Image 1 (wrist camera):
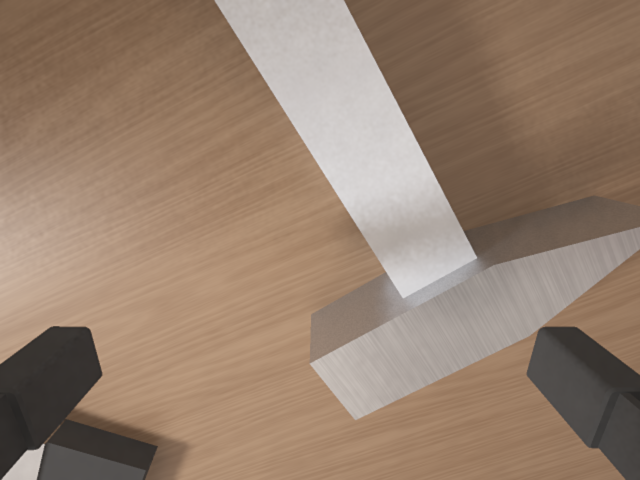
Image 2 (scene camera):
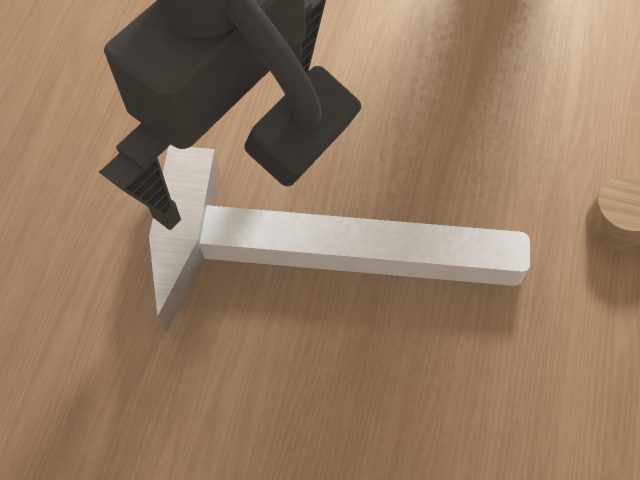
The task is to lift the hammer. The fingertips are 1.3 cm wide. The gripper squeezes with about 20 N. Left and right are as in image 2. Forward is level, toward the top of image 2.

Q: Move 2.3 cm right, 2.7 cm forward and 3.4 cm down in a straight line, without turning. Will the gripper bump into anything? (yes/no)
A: yes
